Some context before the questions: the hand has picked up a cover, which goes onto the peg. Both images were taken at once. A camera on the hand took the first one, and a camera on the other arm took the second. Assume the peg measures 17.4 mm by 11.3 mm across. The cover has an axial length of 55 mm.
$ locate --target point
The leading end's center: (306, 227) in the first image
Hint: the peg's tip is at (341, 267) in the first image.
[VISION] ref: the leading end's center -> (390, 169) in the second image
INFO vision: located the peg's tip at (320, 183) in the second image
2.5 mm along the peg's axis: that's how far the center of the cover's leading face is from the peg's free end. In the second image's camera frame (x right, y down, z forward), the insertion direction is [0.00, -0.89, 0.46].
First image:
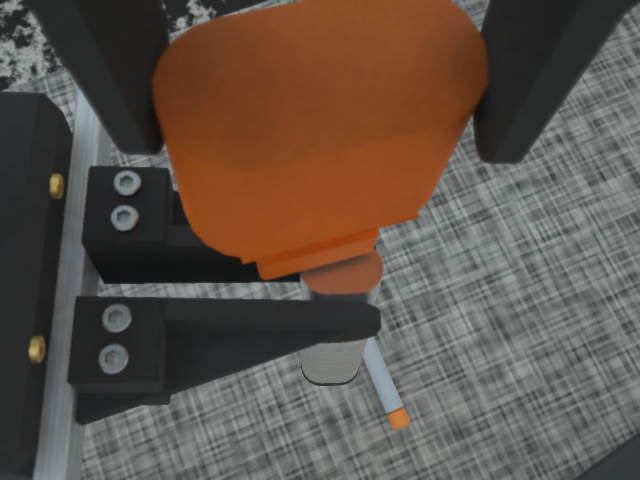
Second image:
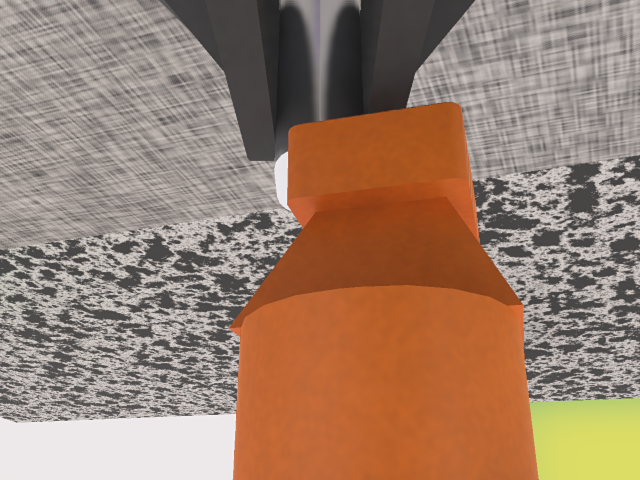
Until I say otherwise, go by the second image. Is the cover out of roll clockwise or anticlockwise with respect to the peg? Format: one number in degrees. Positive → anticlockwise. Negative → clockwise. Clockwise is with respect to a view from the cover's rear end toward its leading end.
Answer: 15
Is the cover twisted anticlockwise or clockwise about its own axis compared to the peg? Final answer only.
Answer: anticlockwise
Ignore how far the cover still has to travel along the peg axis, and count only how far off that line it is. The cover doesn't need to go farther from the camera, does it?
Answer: Yes, it does.
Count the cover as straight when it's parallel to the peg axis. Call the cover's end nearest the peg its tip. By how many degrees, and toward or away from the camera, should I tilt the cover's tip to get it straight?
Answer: 3 degrees, away from the camera.
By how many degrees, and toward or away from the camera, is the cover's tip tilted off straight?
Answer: 3 degrees, toward the camera.
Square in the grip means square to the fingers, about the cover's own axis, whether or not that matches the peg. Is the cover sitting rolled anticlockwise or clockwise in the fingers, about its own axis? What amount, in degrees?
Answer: anticlockwise, 18°
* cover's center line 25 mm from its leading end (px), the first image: (313, 172)
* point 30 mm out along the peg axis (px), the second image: (320, 420)
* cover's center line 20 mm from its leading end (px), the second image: (398, 335)
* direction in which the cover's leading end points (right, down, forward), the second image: [0.00, -0.91, 0.41]
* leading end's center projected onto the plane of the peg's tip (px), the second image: (389, 151)
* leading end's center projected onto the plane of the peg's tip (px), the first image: (306, 231)
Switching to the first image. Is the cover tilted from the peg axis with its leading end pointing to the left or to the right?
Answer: left
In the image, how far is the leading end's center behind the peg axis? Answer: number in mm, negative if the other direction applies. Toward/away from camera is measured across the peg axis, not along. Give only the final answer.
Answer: 7.7
